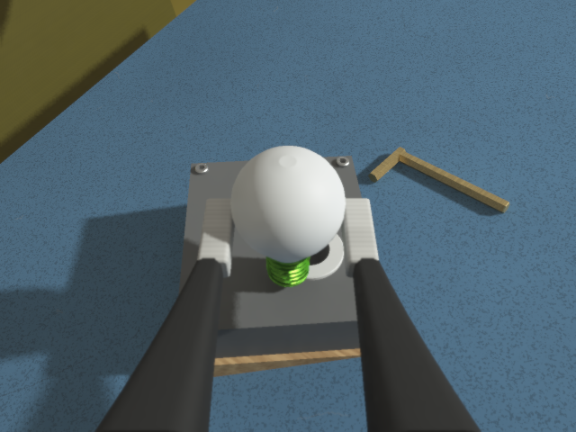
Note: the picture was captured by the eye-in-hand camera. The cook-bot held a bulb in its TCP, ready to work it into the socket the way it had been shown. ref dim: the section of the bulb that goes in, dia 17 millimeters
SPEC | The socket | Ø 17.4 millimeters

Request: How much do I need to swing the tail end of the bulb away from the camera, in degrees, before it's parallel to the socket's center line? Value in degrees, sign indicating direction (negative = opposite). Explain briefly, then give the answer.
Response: Leading end at (287,270)
50 mm back along its center line: (287,179)
If it were straight, that would be at (287,179)
The difference has a component of 0.0 px towards the camera
At about 2.25 px/mm, that's 0.0 / 2.25 = 0.0 mm
Its tail end leans asin(0.0 / 50) = 0° that way
=> 0
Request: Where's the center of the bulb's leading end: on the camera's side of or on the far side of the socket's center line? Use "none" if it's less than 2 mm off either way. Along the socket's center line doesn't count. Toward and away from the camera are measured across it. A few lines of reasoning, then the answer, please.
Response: Leading end at (287,270), socket at (308,248)
Gap along the axis ≈ 2.7 mm
Pushed straight in, it lands at (287,273)
Its miss has a component of 26.3 px towards the camera
Scale that way ≈ 2.0 px/mm
Offset = 26.3 / 2.0 = 13.2 mm
=> camera's side
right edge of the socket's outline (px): (329,248)
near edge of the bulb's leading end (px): (287,286)
